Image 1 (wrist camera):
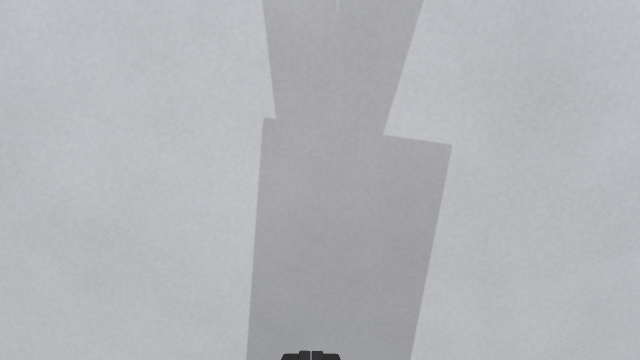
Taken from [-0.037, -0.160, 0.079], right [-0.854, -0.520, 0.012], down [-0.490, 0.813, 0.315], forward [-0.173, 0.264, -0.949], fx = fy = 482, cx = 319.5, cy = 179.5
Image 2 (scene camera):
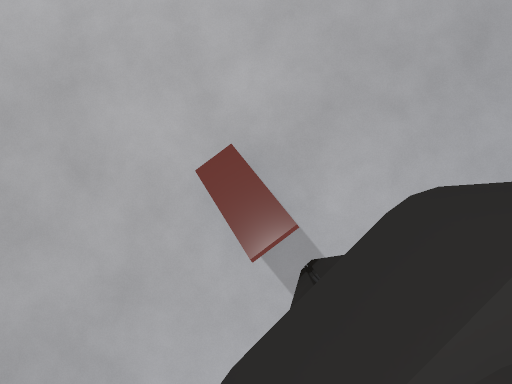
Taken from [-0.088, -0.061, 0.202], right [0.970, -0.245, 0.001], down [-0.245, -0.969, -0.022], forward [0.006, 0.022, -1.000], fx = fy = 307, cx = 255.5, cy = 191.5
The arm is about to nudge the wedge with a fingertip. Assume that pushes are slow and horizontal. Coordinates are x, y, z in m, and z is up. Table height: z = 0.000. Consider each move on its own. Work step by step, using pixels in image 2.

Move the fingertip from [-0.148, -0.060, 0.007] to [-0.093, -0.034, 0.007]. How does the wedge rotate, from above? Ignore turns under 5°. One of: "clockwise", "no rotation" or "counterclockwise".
Center of mass: [250, 207]
Path: [163, 220] to [239, 160]
Looking along the push, its line passes 0.028 m left of the center of mass.
Pushing on the left turns it clockwise.
Answer: clockwise

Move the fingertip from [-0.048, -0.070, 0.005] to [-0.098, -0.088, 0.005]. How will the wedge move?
Center of mass: [250, 207]
Path: [319, 197] to [252, 243]
Looking along the push, its line passes 0.020 m left of the center of mass.
Pushing on the left turns it clockwise.
Answer: It slides, and turns clockwise by about 60° (seen from above).
